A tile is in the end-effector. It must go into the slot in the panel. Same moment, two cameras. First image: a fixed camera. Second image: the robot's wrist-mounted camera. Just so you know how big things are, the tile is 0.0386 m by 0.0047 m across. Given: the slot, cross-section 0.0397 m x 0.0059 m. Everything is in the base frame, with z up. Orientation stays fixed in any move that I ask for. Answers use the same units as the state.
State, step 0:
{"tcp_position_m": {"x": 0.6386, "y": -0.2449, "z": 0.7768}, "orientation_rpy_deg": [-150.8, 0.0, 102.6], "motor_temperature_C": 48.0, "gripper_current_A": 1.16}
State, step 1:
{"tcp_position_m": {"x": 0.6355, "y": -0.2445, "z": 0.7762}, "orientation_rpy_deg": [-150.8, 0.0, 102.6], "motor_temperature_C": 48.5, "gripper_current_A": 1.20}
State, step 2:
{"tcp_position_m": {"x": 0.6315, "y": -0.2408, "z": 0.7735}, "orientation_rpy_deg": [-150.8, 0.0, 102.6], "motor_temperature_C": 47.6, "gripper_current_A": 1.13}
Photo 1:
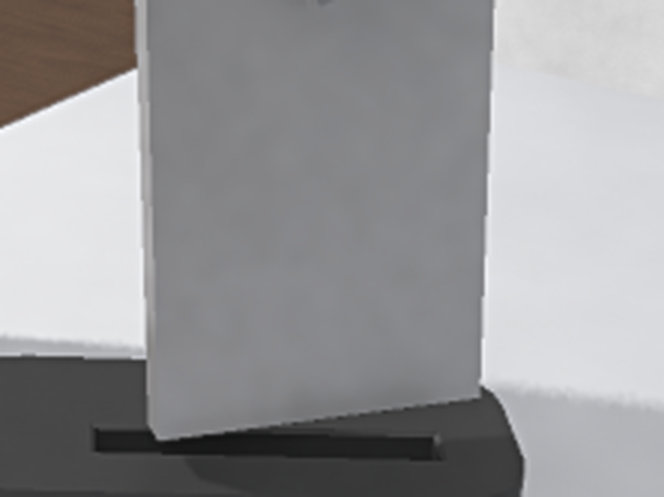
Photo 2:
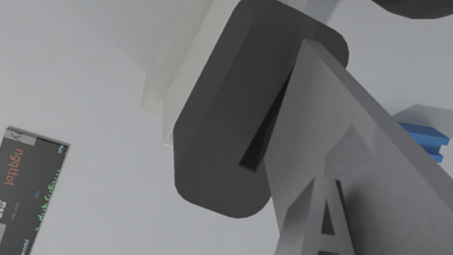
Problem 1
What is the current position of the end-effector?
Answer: {"x": 0.6315, "y": -0.2408, "z": 0.7735}
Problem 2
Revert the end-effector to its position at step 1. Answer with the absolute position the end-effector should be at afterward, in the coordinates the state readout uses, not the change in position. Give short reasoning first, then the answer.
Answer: Now at {"x": 0.6315, "y": -0.2408, "z": 0.7735}
Move by {"x": 0.0040, "y": -0.0037, "z": 0.0027}
x: 0.6315 + 0.0040 = 0.6355
y: -0.2408 - 0.0037 = -0.2445
z: 0.7735 + 0.0027 = 0.7762
=> {"x": 0.6355, "y": -0.2445, "z": 0.7762}
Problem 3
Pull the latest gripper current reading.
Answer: 1.13 A
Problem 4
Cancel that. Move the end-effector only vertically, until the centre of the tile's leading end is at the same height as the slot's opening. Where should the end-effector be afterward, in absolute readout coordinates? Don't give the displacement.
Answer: {"x": 0.6315, "y": -0.2408, "z": 0.7696}
